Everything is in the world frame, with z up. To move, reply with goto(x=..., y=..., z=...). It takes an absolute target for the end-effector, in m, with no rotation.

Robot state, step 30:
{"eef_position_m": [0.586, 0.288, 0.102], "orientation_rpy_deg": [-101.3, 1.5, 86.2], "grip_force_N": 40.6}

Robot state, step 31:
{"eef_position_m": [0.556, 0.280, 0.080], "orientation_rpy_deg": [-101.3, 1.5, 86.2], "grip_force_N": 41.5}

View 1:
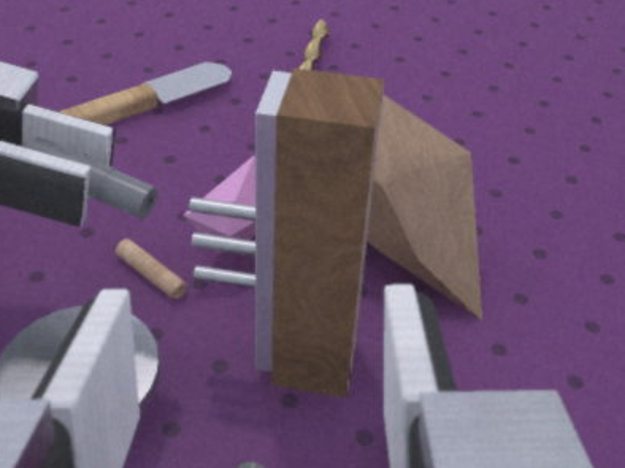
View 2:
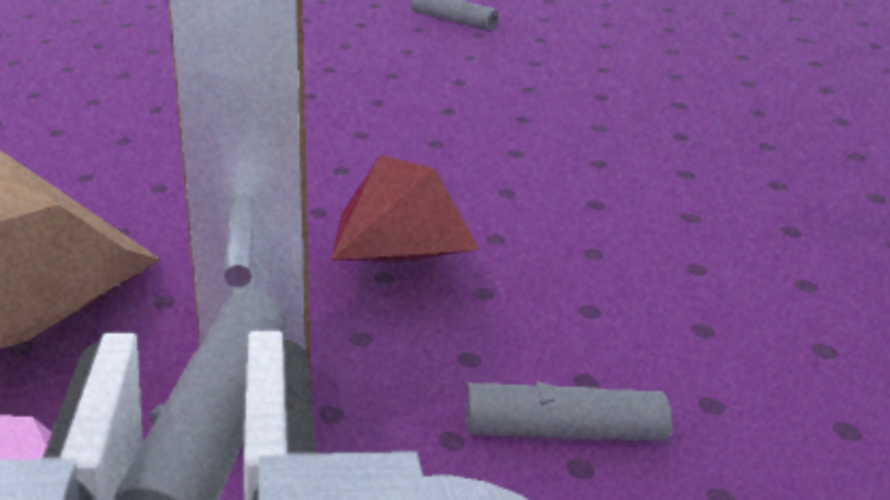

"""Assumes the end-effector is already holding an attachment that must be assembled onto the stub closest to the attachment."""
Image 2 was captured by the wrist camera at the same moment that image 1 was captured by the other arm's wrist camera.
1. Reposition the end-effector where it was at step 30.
goto(x=0.586, y=0.288, z=0.102)
